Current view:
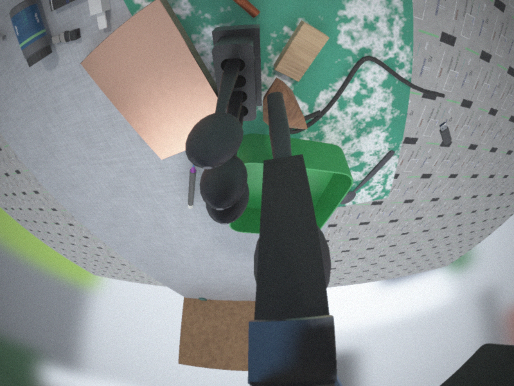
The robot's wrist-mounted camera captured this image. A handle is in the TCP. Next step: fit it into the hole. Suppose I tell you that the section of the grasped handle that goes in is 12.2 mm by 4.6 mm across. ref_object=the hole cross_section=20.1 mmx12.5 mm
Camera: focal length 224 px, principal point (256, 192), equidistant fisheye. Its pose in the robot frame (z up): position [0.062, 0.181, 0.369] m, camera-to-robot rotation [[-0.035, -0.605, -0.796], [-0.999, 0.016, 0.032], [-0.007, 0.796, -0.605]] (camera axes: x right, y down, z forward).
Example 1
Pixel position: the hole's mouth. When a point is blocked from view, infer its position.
(234, 81)

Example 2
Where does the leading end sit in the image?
(274, 93)

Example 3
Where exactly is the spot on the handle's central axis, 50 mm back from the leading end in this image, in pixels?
(278, 127)

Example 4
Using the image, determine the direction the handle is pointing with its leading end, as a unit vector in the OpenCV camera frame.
[0.01, -0.76, 0.65]

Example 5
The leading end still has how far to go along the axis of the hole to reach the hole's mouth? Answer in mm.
21.3 mm

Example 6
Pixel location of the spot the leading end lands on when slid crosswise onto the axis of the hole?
(232, 92)

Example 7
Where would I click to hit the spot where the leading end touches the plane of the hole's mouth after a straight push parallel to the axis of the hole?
(273, 82)

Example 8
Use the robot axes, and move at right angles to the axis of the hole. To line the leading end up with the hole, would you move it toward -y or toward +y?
+y

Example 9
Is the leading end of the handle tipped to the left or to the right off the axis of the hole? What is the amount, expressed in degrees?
right, 0.4°

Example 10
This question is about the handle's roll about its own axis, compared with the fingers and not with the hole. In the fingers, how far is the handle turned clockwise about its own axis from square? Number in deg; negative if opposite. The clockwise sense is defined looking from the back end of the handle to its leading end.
0.0

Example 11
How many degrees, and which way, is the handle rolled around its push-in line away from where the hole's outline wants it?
12.2° counterclockwise.

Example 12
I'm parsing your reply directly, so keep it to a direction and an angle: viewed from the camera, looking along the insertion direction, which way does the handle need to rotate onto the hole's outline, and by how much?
clockwise 12.2°

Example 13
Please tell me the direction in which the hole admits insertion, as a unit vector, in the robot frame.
[0.00, 0.00, -1.00]

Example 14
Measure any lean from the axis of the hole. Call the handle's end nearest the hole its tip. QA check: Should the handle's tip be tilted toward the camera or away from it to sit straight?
The tip should be tilted 3.1° toward the camera.

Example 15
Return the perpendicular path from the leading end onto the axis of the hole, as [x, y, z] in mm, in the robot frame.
[2.0, 32.9, 0.0]

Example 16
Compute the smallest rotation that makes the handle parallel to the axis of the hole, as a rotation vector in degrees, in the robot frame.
[0, -3, 0]

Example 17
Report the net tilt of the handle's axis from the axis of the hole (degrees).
3.1°
